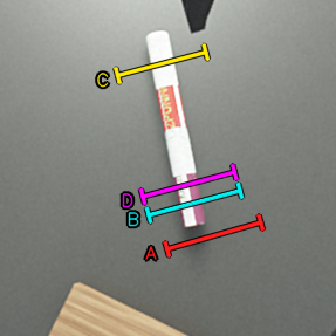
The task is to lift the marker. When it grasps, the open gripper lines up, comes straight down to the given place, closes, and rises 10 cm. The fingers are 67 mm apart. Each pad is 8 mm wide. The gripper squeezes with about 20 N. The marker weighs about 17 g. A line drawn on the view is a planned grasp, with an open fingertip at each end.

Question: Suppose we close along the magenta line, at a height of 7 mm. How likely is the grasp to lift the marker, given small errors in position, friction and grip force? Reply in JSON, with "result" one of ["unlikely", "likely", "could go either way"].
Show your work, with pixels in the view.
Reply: Open fingertips: (142, 196) and (234, 172)
Way in: clear.
The fingers overlap it by 9 mm from their tips.
Width at the pads: 15 mm
Once gripped, the pads press on it head-on.
Weight: about 17 g
Center of mass: (175, 127), 42 mm horizontally from the middle of where it's gripped
The pads can hold that.
Answer: {"result": "likely"}
